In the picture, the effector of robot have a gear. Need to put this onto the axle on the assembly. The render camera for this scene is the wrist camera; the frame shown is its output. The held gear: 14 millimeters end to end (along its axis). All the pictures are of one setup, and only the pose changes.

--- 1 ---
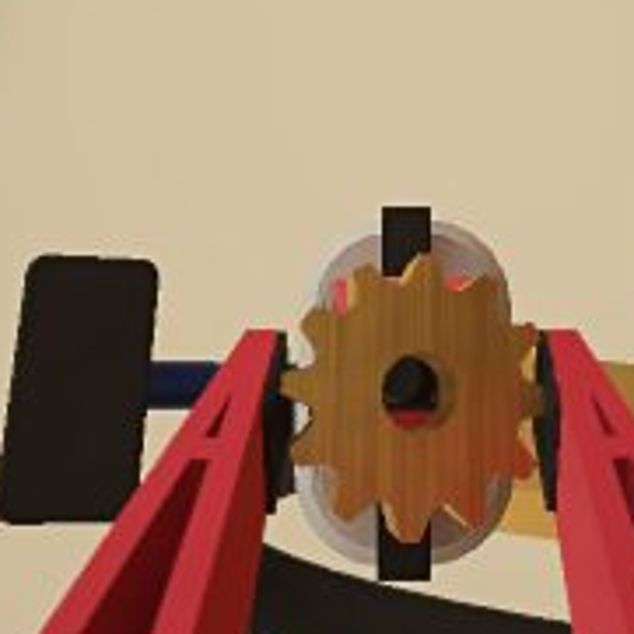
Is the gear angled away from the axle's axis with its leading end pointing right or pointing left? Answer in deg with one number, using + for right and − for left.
-8

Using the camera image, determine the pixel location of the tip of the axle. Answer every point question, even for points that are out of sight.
(398, 376)

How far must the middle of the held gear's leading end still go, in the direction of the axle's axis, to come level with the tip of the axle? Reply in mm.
Unclear when looking along the axis: roughly 0 to 15 mm. A side view would help.

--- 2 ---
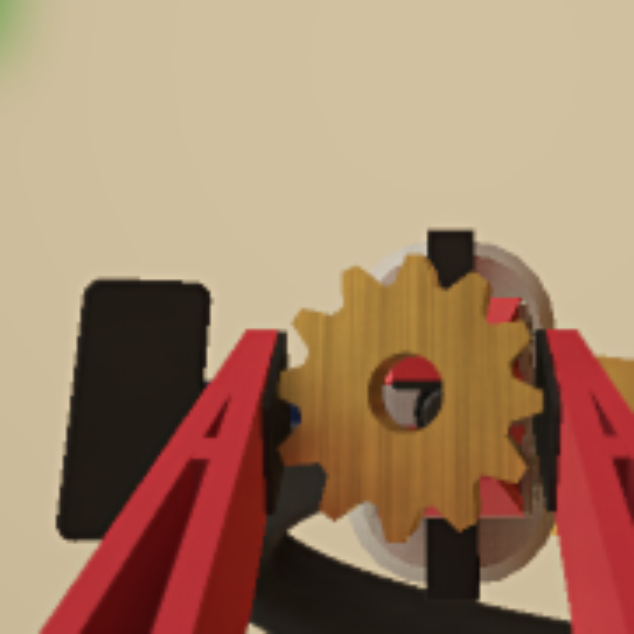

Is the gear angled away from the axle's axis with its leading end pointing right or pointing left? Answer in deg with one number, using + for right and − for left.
4

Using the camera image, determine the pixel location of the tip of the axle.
(446, 414)

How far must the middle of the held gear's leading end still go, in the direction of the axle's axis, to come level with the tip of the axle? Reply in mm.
Unclear when looking along the axis: roughly 6 to 22 mm. A side view would help.

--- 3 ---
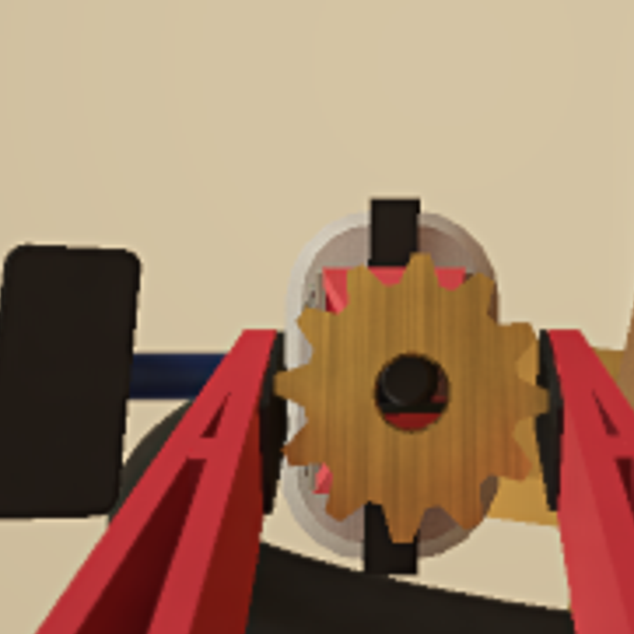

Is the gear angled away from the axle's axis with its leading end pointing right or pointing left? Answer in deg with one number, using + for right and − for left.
2

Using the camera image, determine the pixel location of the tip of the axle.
(406, 378)

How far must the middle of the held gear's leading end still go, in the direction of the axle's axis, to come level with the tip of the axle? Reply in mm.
Unclear when looking along the axis: roughly 0 to 12 mm. A side view would help.
